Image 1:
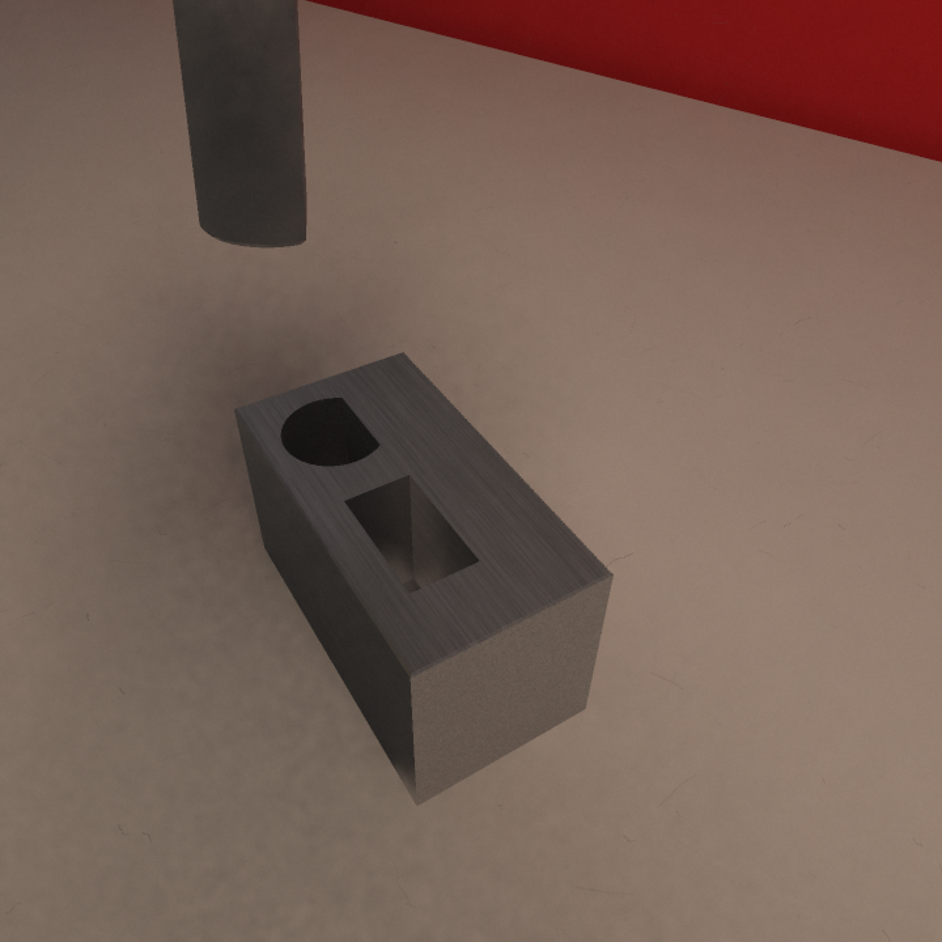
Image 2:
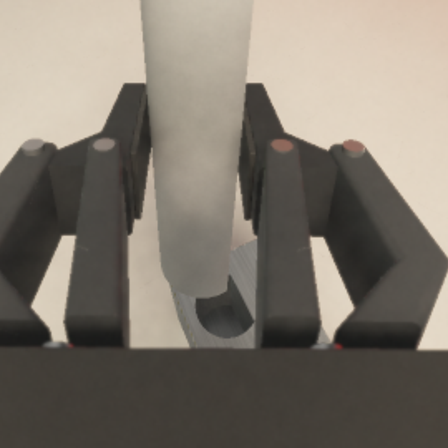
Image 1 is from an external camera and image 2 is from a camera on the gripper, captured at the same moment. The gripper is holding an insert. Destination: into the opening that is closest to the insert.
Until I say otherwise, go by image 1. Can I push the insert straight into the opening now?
No. Tilt the insert's tail end 4° left and 8° to the near side, pivoting on its bottom. Twist it 24° counterclockwise, as seen from its tail end. Move the insert 10 mm right and 7 mm to the far side. Then guide it straight in.
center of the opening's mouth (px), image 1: [333, 430]
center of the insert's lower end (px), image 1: [268, 225]
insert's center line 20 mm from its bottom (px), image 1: [262, 138]
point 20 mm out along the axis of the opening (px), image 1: [327, 378]
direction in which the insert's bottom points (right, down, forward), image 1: [-0.06, 0.82, 0.57]
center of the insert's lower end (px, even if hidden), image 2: [201, 260]
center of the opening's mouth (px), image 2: [226, 305]
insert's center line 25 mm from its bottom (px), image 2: [202, 220]
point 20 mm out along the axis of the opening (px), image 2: [225, 290]
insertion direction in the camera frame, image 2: [0.06, 0.66, 0.75]
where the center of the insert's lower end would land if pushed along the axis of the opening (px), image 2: [208, 321]
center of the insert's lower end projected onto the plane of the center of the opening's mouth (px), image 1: [303, 450]
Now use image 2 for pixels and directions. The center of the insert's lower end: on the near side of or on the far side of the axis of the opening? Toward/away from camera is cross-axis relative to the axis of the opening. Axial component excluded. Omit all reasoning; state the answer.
near side
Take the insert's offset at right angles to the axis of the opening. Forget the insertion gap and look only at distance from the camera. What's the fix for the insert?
Move it away from the camera.
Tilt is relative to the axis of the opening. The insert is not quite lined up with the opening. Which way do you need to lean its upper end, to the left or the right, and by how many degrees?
To the left, 4°
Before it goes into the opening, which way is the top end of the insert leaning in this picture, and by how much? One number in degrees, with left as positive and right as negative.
-4°
